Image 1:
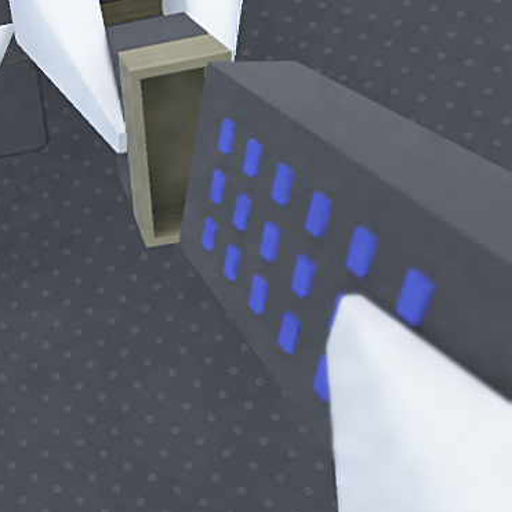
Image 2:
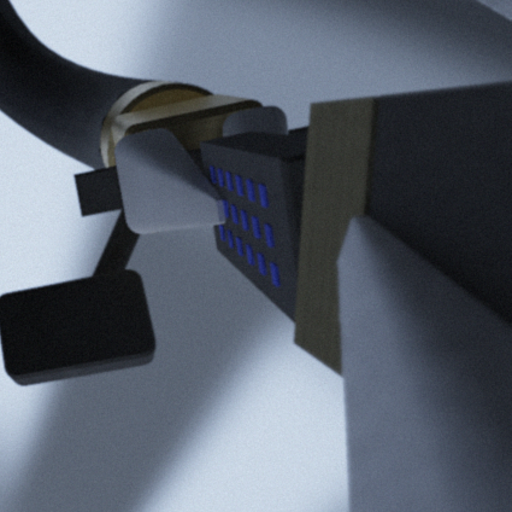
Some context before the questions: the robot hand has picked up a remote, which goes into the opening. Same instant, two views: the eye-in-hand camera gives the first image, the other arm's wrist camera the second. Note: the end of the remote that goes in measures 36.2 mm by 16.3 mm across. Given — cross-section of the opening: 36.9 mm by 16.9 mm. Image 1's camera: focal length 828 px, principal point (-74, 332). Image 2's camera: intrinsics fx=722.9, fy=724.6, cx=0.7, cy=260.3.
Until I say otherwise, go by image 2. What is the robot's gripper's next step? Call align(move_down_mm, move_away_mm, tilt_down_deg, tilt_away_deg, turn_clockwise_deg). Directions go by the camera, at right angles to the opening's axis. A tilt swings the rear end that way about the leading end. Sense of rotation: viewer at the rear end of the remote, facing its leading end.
align(-3.8, -6.3, 3, -5, -12)
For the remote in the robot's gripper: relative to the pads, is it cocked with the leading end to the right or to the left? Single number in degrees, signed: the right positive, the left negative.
-1
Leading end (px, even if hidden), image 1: (232, 156)
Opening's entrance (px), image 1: (186, 155)
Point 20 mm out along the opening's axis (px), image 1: (206, 186)
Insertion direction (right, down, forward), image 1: [0.08, -0.49, 0.87]
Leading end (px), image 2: (335, 240)
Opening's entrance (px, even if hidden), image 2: (363, 226)
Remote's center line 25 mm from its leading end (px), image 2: (297, 222)
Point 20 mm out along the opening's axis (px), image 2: (313, 214)
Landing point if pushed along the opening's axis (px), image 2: (390, 257)
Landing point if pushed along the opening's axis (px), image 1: (209, 127)
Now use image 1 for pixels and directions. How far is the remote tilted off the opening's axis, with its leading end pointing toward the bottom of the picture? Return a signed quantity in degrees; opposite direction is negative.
0
